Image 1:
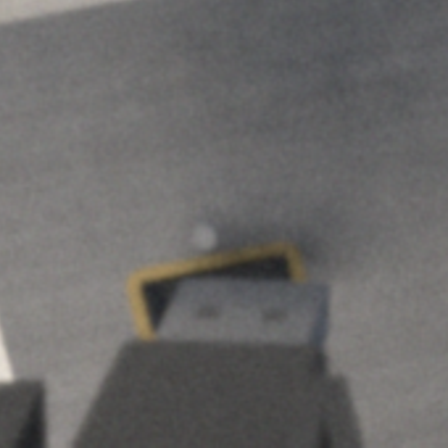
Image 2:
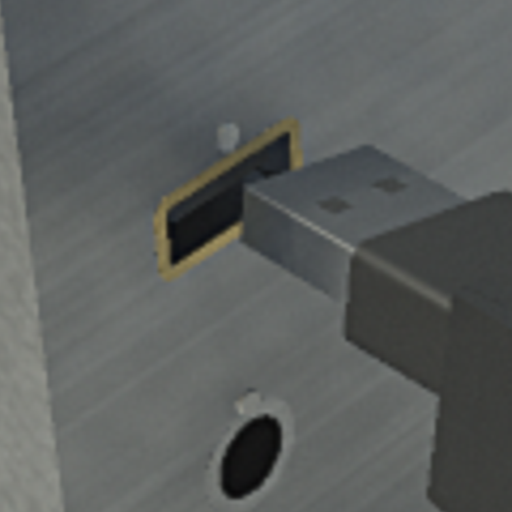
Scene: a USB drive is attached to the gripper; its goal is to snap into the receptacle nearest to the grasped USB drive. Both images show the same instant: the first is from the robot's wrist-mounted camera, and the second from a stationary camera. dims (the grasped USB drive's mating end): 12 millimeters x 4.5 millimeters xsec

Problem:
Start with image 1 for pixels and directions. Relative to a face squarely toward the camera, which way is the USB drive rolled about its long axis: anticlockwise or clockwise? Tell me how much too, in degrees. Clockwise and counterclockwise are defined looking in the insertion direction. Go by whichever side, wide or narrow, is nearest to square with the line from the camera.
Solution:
Anticlockwise, 20°
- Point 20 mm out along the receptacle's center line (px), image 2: [446, 310]
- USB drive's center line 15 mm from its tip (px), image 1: [216, 406]
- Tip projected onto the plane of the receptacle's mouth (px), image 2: [265, 172]
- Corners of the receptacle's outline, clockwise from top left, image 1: [138, 281], [286, 251], [299, 305], [151, 335]
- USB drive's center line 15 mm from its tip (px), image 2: [455, 279]
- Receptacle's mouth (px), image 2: [229, 198]
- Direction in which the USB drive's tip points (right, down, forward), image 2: [-0.73, -0.44, 0.53]
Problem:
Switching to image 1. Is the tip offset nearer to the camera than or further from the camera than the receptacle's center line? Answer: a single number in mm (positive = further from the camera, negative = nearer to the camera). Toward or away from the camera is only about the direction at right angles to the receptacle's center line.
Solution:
-2
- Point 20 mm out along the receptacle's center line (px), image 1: [181, 428]
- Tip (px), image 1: [256, 304]
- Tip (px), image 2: [303, 191]
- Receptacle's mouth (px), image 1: [219, 293]
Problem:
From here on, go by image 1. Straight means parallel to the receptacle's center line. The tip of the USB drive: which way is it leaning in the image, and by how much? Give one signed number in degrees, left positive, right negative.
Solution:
-4°
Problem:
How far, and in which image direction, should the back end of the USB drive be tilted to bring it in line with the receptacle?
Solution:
4° to the right
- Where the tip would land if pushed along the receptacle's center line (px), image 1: [261, 282]
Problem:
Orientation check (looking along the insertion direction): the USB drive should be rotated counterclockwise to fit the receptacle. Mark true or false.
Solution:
True
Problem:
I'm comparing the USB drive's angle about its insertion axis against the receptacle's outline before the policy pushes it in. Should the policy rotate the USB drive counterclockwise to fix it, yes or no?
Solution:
Yes.
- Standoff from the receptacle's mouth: 4 mm
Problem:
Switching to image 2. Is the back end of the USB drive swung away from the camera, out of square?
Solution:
No
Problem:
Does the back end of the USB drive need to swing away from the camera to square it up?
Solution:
Yes
